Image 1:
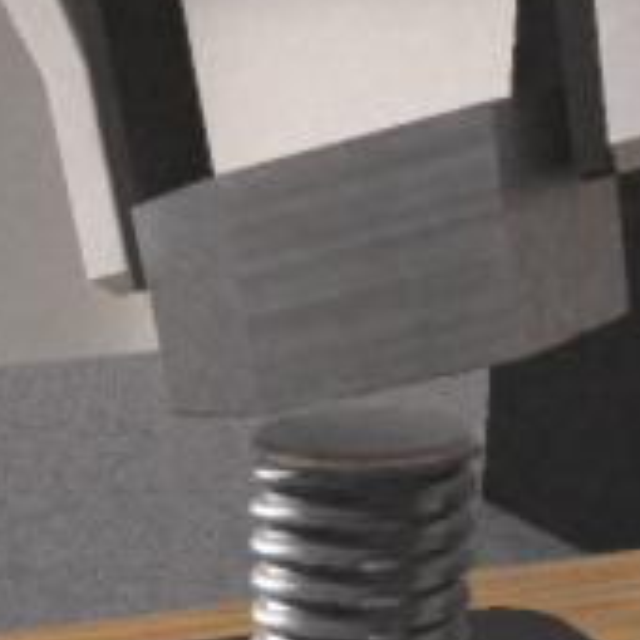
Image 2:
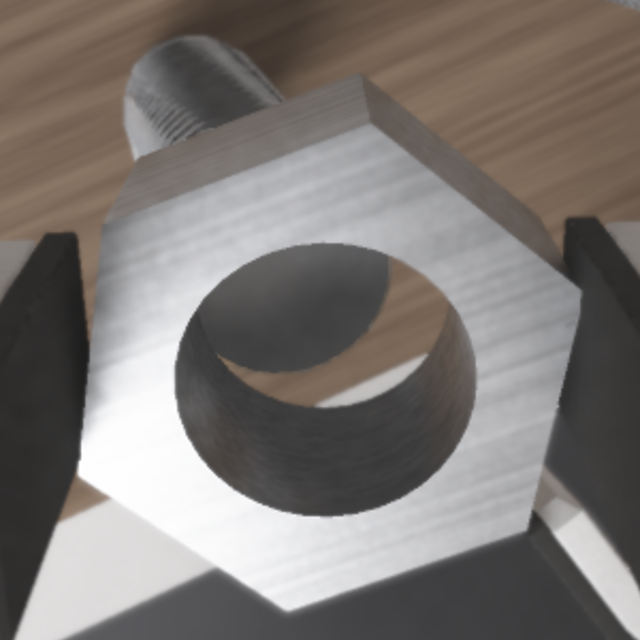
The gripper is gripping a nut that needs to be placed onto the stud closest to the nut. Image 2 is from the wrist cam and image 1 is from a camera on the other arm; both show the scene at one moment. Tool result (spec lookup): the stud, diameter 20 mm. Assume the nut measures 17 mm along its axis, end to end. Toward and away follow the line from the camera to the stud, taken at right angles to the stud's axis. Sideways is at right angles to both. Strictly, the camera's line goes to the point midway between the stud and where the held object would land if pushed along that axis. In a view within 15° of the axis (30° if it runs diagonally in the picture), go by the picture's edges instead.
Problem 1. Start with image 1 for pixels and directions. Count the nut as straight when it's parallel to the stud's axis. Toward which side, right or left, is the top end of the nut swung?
left
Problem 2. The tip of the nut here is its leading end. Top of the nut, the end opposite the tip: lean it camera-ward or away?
Camera-ward
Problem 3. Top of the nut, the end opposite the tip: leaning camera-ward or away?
Away
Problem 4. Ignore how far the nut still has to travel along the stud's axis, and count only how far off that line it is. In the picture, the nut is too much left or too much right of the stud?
Too much right
